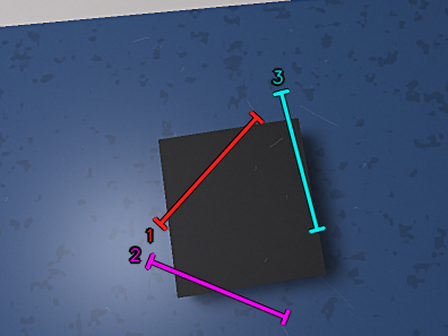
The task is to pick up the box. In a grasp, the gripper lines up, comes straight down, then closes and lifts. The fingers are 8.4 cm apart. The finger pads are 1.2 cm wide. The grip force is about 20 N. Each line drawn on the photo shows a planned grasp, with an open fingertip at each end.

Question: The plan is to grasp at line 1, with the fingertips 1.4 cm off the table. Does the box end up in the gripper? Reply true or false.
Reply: false
